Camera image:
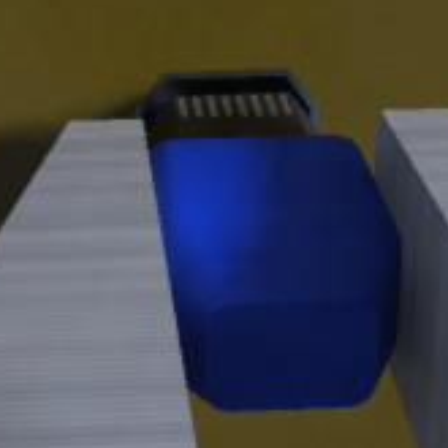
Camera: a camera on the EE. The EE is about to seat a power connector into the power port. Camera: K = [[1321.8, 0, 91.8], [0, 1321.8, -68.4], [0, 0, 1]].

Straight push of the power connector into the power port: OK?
Yes. It's lined up and straight, so guide it straight in.
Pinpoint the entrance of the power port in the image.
(225, 119)
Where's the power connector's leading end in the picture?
(230, 133)
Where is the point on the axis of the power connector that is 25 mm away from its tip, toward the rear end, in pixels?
(281, 318)
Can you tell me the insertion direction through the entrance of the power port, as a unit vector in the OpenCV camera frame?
[-0.03, -0.33, 0.94]
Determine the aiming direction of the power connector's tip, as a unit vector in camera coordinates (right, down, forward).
[-0.03, -0.33, 0.94]
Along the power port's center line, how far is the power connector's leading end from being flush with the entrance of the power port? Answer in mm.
3 mm
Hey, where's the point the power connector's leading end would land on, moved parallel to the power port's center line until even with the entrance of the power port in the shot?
(226, 119)
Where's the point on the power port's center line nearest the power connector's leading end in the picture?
(229, 134)
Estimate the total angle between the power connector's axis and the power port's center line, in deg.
0 degrees
